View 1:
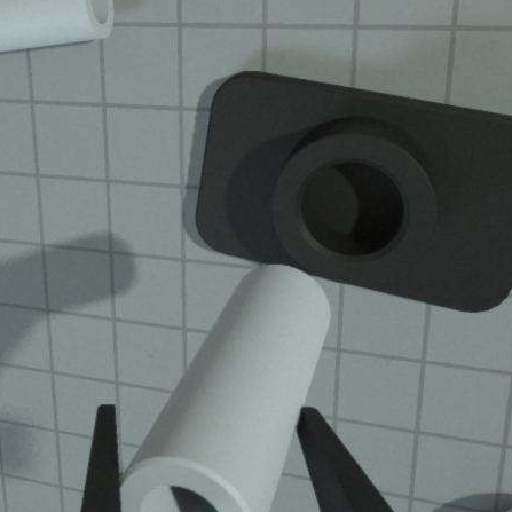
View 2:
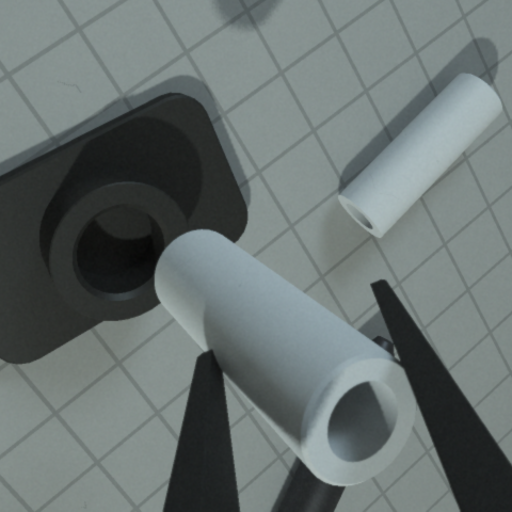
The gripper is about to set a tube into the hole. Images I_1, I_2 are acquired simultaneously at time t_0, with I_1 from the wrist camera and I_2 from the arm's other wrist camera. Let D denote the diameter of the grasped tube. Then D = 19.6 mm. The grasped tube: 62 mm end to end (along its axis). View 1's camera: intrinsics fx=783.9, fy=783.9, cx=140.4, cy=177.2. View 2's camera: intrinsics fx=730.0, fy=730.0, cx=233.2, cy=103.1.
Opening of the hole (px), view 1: [351, 211]
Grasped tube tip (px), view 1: [280, 309]
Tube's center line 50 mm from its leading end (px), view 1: [208, 466]
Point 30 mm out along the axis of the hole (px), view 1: [339, 260]
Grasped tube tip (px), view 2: [197, 273]
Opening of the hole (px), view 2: [123, 252]
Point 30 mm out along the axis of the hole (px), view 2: [154, 296]
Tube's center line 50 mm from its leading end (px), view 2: [318, 381]
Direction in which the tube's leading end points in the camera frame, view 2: [-0.42, -0.12, 0.90]
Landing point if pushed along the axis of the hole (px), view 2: [142, 214]
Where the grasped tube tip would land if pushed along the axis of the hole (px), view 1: [308, 230]
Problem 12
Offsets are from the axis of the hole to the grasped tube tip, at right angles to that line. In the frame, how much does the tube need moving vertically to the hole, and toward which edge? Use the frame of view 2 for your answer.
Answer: 10.1 mm, toward the bottom edge
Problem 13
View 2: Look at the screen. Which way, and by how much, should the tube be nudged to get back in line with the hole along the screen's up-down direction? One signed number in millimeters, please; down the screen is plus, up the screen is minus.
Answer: +10.1 mm
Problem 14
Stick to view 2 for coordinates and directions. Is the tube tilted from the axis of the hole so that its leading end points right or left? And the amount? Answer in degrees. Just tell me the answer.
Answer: Left, 2°
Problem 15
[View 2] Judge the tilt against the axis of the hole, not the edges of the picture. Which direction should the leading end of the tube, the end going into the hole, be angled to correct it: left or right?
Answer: right
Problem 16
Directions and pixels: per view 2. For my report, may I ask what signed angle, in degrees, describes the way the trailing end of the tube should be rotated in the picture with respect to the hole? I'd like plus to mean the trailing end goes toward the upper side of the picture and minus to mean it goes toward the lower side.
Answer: -2°
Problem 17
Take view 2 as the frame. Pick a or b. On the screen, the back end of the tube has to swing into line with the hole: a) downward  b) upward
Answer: a
